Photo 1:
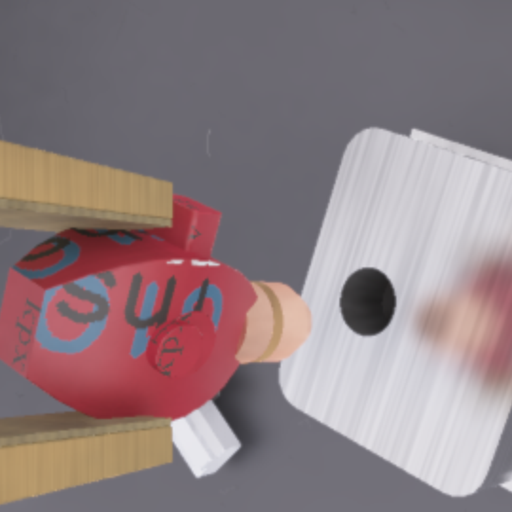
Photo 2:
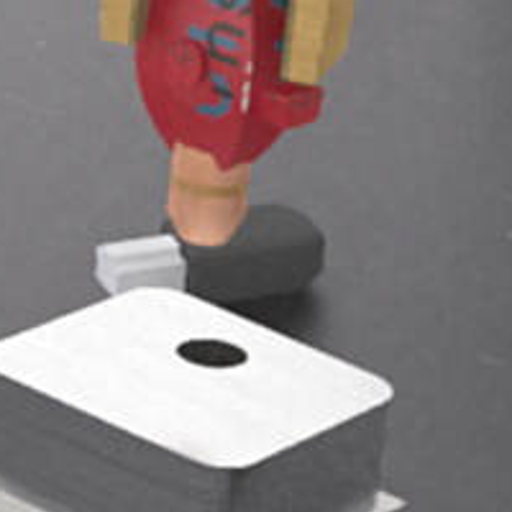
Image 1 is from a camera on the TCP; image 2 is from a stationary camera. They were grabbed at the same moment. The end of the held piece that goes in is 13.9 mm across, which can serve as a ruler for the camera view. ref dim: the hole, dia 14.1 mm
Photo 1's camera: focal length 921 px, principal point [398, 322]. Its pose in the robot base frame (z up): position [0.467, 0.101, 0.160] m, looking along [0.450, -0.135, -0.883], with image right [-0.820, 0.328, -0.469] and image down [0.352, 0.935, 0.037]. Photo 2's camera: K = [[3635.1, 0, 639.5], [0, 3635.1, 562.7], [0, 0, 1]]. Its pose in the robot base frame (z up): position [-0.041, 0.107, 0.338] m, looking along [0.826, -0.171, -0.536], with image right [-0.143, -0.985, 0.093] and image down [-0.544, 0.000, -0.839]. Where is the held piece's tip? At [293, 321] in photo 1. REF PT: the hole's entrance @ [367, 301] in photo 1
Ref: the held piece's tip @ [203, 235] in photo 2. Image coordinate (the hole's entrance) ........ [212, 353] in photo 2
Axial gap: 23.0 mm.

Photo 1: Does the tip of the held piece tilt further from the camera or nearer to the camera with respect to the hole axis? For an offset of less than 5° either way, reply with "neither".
neither
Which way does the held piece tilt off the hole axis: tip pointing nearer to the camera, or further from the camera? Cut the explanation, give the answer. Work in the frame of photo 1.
Nearer
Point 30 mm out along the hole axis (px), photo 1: [266, 298]
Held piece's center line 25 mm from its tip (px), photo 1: [186, 322]
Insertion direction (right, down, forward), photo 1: [0.56, 0.00, 0.83]
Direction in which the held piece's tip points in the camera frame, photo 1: [0.59, 0.00, 0.81]
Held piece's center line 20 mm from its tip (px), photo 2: [214, 133]
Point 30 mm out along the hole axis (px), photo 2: [228, 205]
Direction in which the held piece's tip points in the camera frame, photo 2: [-0.16, 0.89, 0.42]
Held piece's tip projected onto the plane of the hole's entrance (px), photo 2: [191, 348]
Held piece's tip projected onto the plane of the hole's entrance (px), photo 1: [367, 322]
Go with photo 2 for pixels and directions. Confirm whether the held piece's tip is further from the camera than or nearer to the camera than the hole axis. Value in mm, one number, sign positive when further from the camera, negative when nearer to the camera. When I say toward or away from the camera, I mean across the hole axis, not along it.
+1
